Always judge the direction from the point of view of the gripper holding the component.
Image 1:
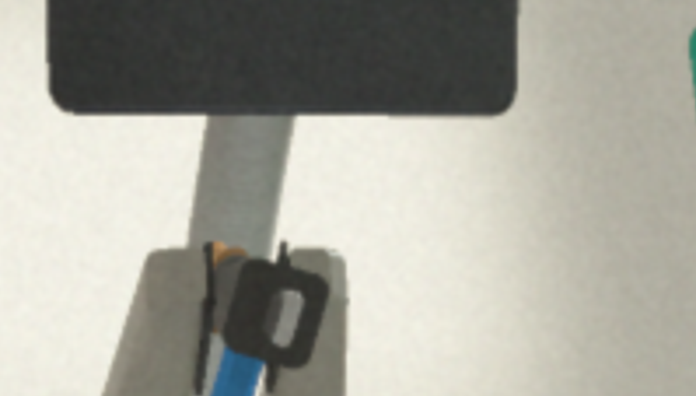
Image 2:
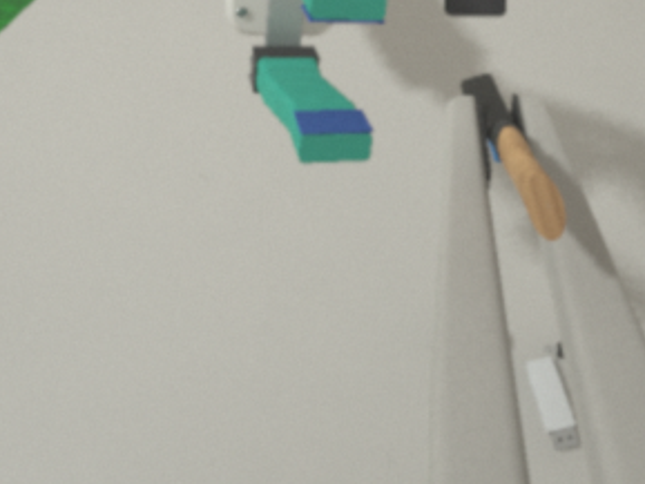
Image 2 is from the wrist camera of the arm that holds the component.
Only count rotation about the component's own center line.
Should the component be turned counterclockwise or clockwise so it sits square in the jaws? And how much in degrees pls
17° clockwise
